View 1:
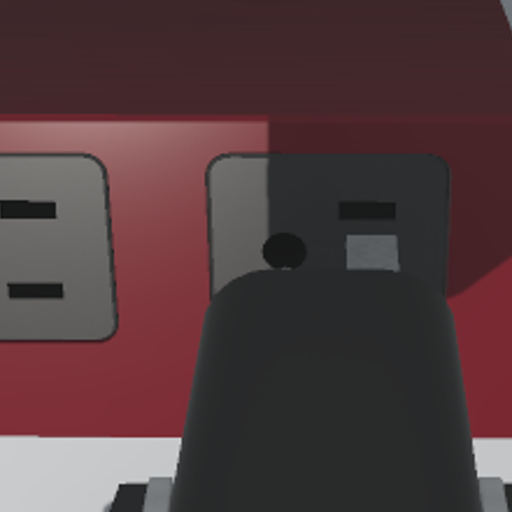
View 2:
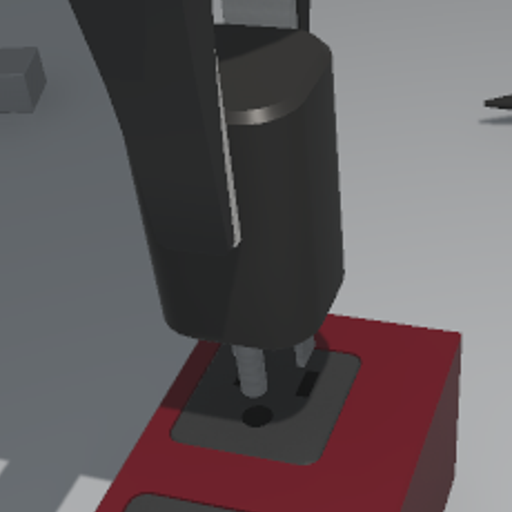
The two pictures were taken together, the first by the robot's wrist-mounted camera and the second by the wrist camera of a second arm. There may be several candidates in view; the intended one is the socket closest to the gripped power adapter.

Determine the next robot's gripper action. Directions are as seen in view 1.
It's lined up and straight, so push it straight in.

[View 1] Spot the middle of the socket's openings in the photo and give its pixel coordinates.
(328, 251)

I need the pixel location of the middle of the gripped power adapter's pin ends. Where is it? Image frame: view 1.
(330, 280)

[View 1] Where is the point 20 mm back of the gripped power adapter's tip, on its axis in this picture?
(328, 389)

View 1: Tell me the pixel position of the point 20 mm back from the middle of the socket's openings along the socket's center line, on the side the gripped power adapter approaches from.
(327, 351)

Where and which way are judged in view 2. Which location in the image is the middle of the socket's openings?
(267, 395)

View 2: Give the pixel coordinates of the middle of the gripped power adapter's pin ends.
(265, 369)

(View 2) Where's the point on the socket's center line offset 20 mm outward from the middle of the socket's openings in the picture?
(256, 311)

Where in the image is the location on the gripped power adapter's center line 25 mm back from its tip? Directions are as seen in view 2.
(250, 257)

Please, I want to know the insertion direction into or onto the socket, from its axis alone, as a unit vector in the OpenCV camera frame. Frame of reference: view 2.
[0.07, 0.67, 0.74]

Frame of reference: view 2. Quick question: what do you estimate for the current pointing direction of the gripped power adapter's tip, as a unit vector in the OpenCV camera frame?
[0.07, 0.67, 0.74]

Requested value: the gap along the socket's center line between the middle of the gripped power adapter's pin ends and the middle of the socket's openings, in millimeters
6

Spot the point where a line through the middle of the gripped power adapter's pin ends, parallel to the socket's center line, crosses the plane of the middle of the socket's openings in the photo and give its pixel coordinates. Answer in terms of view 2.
(268, 395)

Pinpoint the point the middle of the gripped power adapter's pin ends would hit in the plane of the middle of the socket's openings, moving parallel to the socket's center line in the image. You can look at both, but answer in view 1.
(330, 252)

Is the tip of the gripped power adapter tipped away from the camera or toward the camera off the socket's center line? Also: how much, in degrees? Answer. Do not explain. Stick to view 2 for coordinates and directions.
0 degrees

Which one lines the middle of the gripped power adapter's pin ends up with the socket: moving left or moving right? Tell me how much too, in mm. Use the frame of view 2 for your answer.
0 mm

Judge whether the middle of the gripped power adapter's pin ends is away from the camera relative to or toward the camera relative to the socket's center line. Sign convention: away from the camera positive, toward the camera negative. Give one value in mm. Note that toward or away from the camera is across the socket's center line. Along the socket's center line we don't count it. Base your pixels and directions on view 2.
0
